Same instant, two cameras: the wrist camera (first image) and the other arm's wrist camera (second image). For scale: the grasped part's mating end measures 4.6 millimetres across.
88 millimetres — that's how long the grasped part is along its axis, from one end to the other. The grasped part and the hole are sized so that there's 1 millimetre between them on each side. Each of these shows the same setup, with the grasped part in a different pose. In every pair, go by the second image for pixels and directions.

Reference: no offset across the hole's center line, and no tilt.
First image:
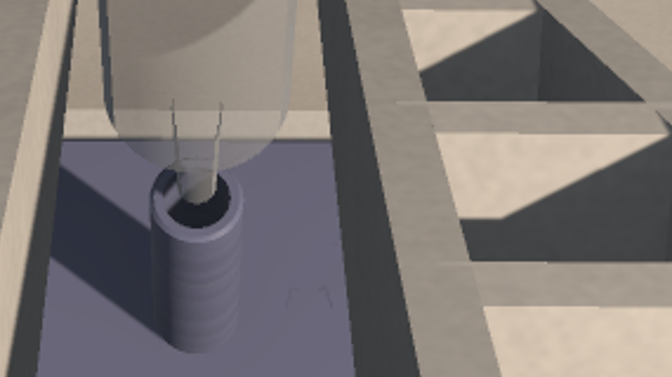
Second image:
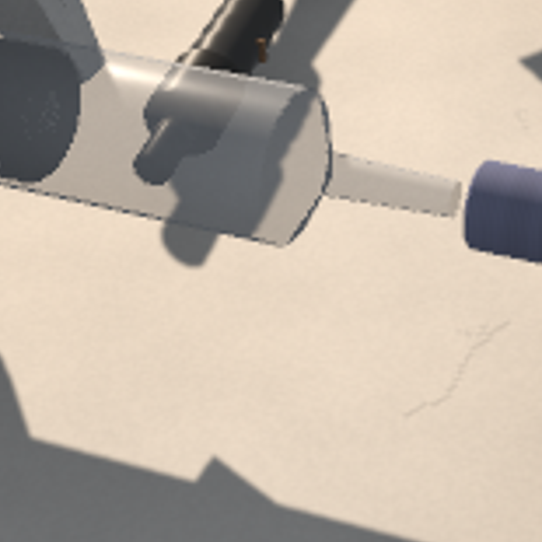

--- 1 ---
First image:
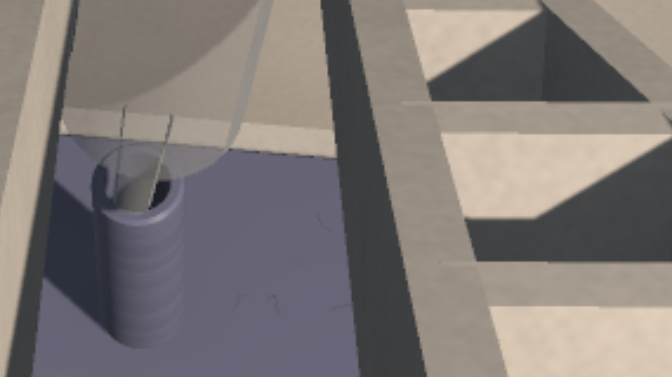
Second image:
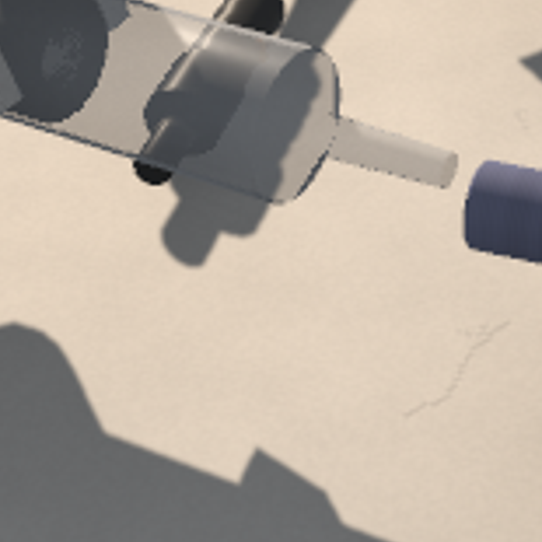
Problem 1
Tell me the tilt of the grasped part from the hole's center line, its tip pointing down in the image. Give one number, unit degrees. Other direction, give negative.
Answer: 4.8
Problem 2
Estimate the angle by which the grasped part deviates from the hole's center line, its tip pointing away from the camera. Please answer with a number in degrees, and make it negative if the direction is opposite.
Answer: -5.2
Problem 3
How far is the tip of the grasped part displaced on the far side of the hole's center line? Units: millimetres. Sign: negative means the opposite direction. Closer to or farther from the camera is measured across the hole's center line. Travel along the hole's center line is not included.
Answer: -2.2
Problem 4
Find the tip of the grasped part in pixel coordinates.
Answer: (449, 170)
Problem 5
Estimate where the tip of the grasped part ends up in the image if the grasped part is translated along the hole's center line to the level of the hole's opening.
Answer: (476, 175)
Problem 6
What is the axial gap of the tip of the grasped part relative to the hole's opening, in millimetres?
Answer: 2.8 mm
